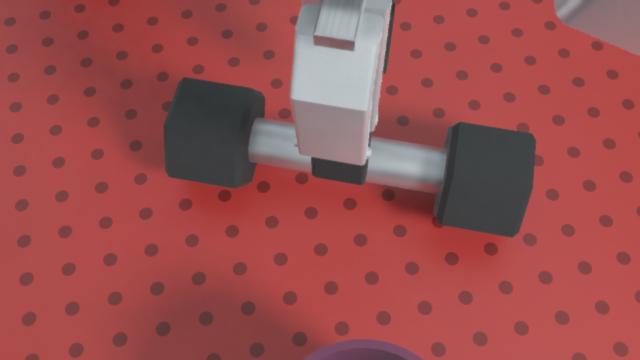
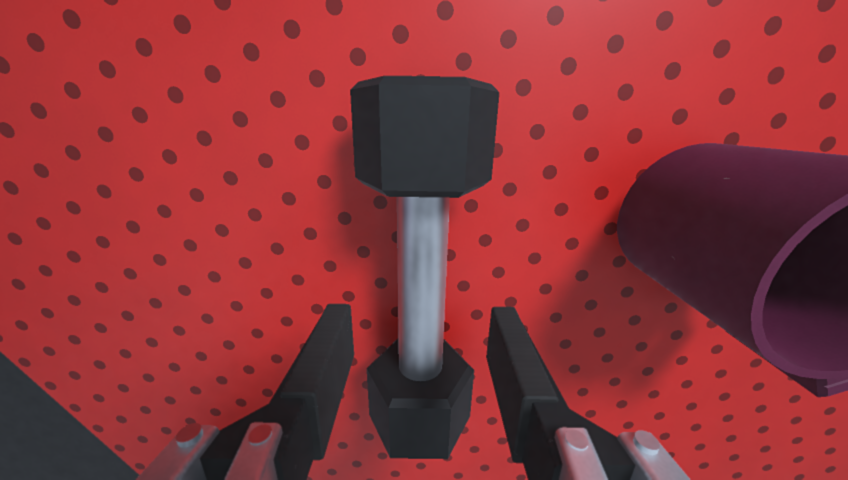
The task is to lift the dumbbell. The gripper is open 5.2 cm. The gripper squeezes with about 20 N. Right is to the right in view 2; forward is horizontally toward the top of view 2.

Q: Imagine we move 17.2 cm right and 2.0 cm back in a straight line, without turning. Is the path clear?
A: No.
